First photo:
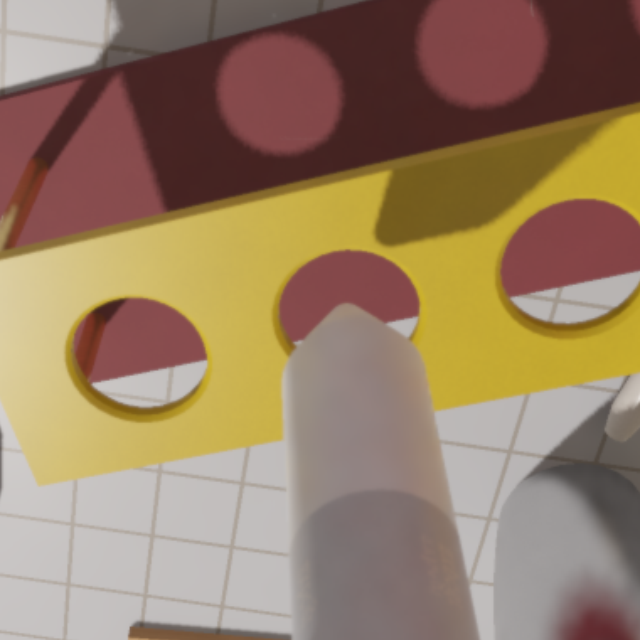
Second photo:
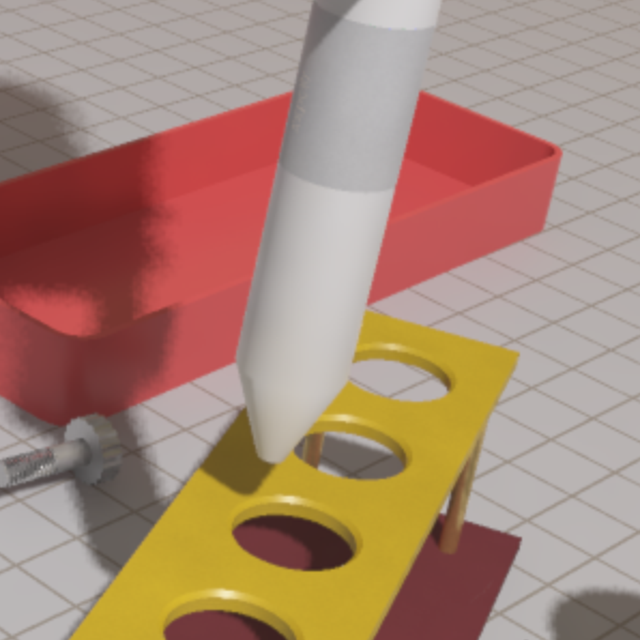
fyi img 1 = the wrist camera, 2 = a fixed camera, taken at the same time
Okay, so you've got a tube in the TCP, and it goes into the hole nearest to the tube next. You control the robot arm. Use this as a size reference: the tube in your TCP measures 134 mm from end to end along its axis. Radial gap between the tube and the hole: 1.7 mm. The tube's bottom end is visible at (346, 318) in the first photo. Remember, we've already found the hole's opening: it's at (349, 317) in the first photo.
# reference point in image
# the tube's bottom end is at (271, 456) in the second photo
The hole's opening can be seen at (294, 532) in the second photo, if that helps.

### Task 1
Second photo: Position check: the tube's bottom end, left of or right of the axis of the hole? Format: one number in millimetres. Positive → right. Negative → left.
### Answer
-8.1
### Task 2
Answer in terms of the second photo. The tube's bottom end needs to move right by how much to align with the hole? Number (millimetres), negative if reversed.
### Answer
+8.1
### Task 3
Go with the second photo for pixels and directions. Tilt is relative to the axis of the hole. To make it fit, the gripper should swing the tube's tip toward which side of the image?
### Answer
Right
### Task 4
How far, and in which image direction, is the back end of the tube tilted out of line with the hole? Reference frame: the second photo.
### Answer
2° to the right
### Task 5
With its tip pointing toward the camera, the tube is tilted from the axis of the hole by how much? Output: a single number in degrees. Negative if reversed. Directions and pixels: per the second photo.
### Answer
+3
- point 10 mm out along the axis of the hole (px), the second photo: (302, 493)
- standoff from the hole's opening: 15.9 mm
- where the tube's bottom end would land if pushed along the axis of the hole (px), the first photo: (346, 276)
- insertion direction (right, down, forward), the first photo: [0.08, -0.60, 0.80]
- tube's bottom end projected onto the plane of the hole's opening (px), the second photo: (259, 517)
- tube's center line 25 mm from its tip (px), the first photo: (355, 395)
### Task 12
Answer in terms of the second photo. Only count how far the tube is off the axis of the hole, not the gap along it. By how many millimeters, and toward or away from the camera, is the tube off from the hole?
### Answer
3.2 mm away from the camera.
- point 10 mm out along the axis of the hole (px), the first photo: (349, 343)
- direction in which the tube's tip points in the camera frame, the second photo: [-0.14, 0.87, 0.47]
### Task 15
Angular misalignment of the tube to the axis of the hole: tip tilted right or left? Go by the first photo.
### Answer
left
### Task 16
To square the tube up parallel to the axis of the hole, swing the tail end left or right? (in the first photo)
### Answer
left
